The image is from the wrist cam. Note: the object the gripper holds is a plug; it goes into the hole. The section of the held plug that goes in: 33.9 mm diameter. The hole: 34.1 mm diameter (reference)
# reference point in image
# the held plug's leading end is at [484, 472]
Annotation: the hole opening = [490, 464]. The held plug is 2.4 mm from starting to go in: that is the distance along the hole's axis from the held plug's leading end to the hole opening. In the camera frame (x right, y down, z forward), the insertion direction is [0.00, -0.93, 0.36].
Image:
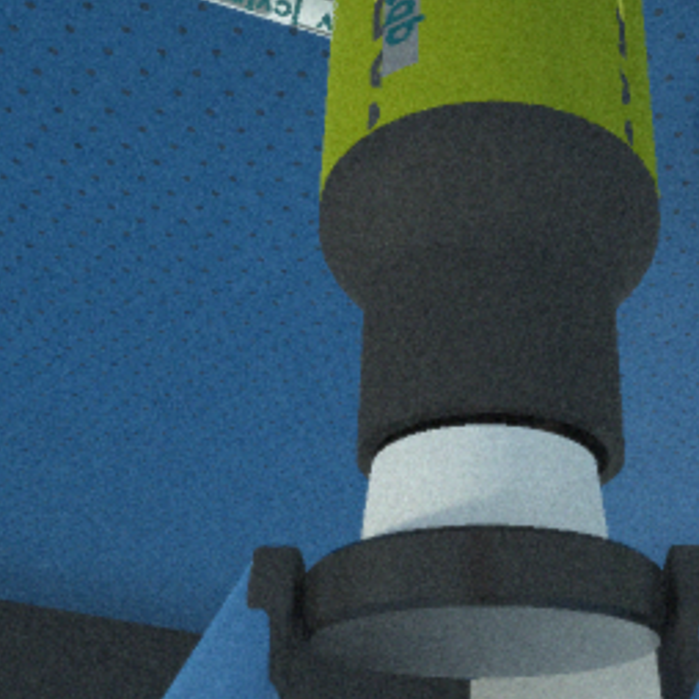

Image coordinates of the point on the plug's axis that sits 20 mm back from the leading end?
[484, 612]

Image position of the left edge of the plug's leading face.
[372, 473]

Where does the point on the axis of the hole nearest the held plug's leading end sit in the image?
[490, 480]

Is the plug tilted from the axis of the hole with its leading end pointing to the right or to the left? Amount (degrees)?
0.0 degrees

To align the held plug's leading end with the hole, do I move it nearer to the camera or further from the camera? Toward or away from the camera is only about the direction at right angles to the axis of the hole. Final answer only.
further

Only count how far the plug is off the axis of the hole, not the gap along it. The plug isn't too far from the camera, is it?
No, it isn't.

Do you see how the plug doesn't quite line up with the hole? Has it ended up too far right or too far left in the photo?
It's ended up too far left.

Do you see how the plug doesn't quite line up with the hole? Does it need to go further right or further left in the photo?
It needs to go further right.

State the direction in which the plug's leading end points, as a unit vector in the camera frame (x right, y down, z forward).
[0.00, -0.93, 0.36]

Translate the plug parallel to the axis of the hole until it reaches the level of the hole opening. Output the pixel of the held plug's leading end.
[484, 456]
